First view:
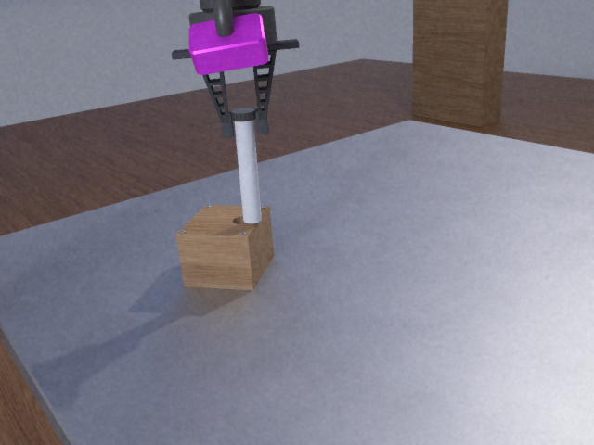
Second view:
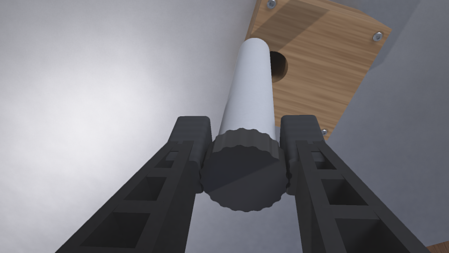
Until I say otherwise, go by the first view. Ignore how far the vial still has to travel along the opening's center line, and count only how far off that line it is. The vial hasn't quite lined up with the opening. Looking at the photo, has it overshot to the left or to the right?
It has overshot to the right.

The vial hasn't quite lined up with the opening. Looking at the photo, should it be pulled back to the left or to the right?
It should be pulled back to the left.

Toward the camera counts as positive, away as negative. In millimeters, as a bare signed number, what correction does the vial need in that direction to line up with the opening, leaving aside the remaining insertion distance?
-10.3
